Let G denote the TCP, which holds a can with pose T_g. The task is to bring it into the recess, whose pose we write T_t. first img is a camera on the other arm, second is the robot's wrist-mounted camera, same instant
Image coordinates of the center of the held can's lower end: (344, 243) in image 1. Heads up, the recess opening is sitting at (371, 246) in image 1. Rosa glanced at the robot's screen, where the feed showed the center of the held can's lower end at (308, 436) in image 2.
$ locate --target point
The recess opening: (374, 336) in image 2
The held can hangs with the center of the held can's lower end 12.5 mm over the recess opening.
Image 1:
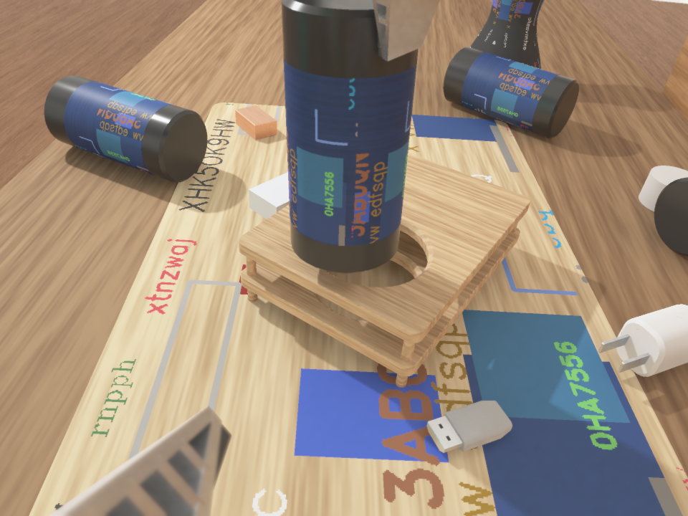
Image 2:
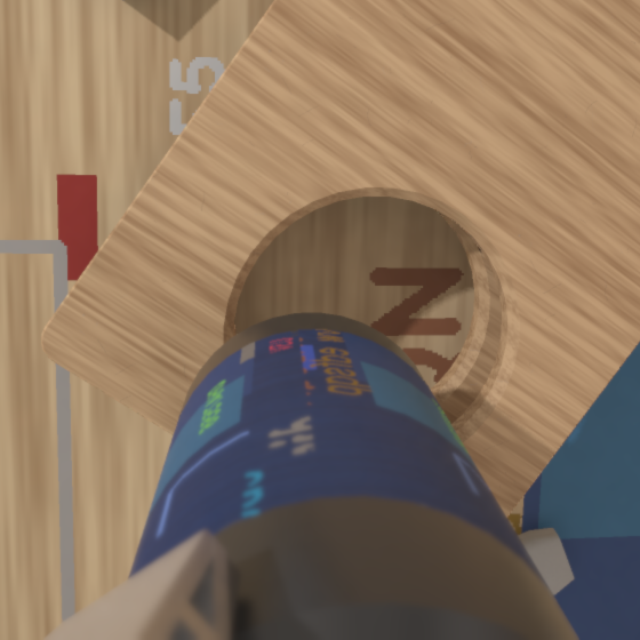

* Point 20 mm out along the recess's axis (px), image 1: (376, 212)
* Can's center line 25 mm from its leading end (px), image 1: (346, 195)
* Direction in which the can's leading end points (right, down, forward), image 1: [-0.02, 0.80, 0.60]
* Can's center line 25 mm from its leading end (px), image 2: (315, 490)
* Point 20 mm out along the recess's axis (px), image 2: (392, 368)
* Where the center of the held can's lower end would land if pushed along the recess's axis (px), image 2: (303, 412)
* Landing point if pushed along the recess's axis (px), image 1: (342, 264)
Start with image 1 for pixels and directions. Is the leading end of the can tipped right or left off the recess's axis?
Right
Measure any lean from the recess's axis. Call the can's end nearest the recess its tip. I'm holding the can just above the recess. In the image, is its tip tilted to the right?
Yes
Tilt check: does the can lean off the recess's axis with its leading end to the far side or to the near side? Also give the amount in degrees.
2° to the near side
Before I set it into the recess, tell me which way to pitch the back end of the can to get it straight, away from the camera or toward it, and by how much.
Toward the camera by 2°
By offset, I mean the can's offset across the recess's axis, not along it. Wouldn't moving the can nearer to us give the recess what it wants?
No
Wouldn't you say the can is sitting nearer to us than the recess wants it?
Yes
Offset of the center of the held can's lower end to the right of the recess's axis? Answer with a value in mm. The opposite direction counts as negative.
-12.8
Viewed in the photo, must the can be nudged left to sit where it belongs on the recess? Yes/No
No
